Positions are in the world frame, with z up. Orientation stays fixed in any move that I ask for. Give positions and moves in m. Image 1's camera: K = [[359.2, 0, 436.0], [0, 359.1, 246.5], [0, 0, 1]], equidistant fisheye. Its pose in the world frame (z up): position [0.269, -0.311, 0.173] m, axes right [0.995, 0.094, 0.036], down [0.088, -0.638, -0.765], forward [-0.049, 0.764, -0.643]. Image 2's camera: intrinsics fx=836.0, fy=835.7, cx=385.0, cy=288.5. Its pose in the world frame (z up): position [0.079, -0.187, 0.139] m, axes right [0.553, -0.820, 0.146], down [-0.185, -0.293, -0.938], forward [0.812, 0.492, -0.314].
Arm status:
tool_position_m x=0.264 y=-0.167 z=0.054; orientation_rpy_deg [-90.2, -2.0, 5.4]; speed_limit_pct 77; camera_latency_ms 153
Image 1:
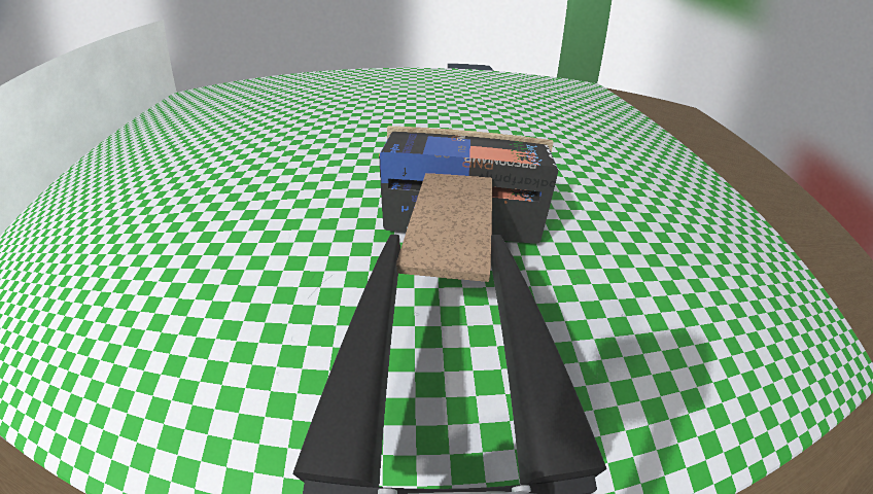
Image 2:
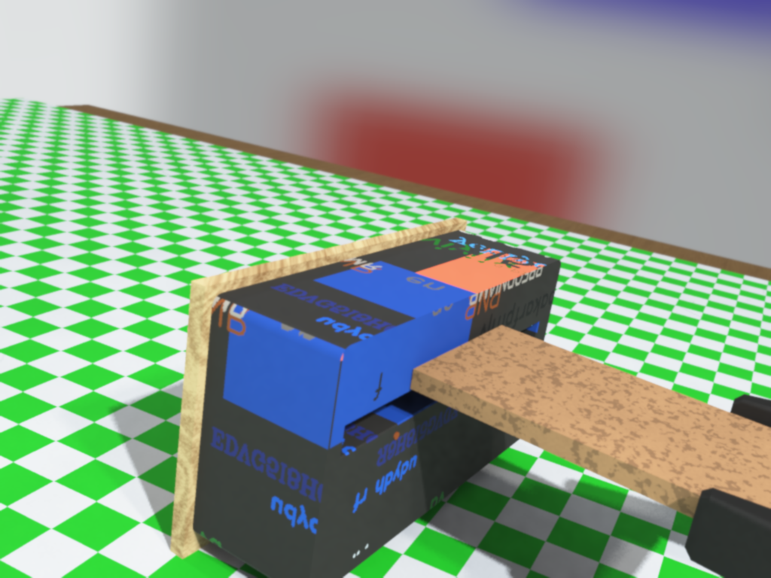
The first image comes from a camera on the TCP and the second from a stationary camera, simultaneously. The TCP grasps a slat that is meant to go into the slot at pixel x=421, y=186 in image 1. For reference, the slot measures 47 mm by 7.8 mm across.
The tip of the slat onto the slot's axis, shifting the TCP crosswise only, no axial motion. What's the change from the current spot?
x=-0.025 y=0.000 z=-0.009
